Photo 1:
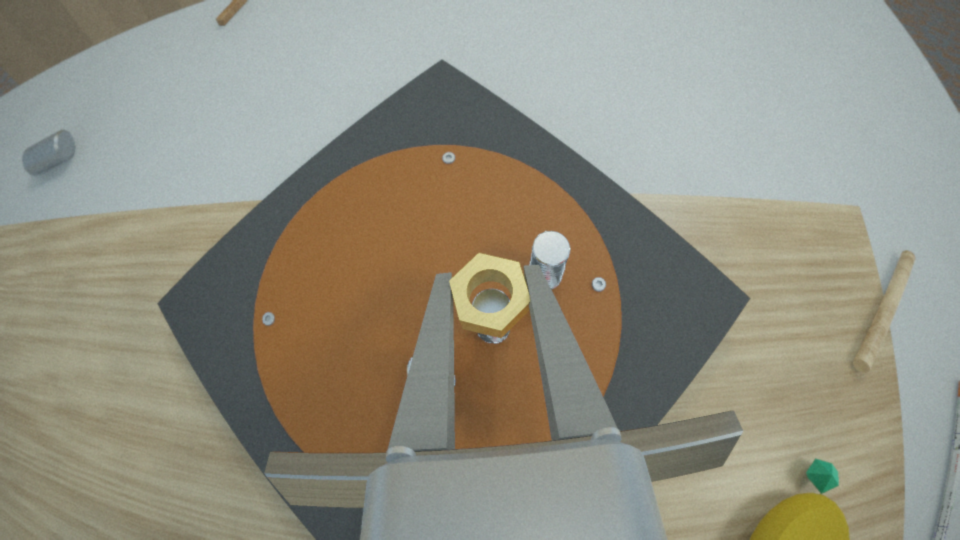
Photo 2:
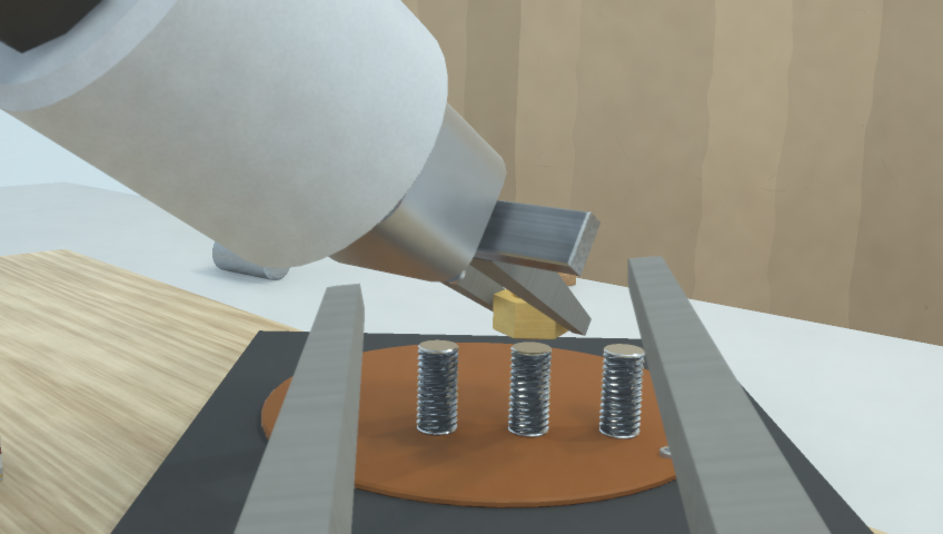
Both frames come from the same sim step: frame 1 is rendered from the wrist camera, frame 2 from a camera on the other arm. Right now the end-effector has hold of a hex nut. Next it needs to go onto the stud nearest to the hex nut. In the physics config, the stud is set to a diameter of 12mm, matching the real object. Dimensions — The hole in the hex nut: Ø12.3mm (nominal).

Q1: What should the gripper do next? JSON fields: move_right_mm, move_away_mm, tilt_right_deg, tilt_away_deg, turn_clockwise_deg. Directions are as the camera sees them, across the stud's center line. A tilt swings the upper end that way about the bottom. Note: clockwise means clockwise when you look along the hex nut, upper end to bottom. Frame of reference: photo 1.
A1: {"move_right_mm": 0.1, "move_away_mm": 0.0, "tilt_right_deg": 0, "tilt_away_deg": 0, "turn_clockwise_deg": 0}
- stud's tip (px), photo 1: [491, 306]
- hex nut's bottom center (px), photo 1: [490, 301]
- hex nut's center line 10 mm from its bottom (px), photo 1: [489, 290]
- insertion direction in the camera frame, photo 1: [0.05, 0.36, 0.93]
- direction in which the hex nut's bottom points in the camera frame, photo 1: [0.05, 0.36, 0.93]
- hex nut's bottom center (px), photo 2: [531, 330]
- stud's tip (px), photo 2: [531, 347]
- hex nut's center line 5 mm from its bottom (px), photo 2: [532, 312]
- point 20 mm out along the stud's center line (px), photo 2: [534, 278]
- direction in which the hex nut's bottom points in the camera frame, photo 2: [-0.02, 0.98, 0.21]
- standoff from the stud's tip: 5 mm
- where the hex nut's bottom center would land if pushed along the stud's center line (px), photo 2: [531, 347]
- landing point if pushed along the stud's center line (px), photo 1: [491, 306]
